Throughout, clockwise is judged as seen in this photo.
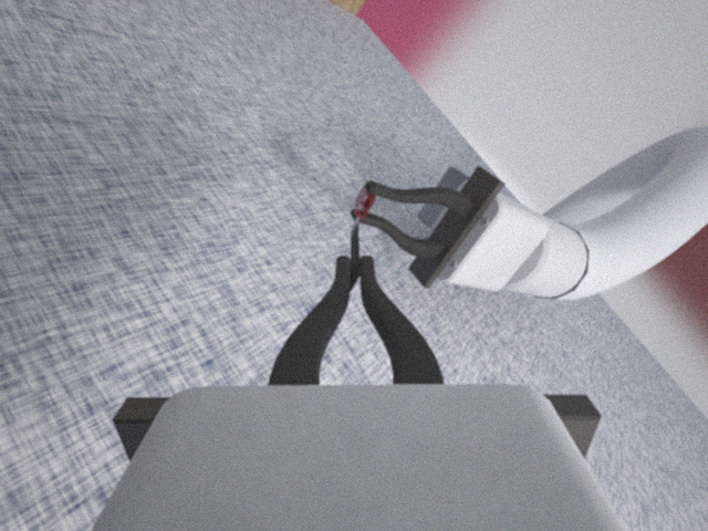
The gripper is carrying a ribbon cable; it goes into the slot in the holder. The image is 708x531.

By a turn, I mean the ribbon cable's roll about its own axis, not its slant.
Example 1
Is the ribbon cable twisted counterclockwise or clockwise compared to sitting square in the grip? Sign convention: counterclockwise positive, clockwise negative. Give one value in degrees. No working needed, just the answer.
-27
